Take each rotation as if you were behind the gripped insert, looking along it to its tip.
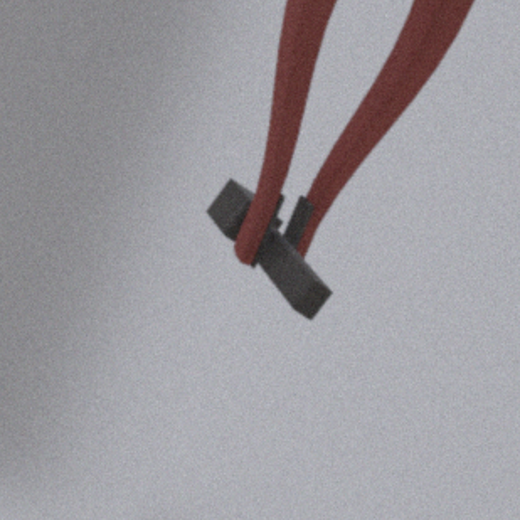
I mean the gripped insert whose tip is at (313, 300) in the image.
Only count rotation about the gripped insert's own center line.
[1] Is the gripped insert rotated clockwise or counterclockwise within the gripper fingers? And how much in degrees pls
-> 14 deg counterclockwise
